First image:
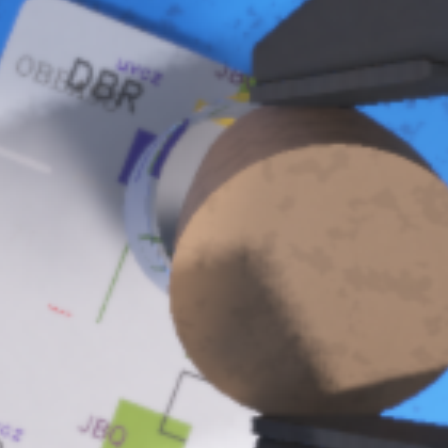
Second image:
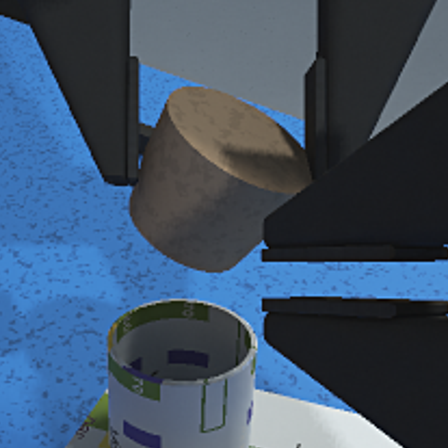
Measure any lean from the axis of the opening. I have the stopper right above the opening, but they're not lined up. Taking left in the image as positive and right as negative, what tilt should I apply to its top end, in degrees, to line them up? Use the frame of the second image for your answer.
26°
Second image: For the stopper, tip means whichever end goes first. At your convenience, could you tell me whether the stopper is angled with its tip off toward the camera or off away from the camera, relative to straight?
Away
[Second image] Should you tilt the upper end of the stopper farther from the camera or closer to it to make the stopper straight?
farther
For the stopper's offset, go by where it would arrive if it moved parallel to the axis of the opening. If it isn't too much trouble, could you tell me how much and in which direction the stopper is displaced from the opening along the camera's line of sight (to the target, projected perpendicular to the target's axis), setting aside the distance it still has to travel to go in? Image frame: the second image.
2.0 mm toward the camera
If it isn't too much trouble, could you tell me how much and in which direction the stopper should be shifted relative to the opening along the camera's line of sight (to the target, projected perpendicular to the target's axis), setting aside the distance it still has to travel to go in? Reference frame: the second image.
2.0 mm away from the camera
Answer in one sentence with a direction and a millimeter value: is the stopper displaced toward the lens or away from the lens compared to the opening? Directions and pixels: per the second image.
It is displaced 2.0 mm toward the lens.
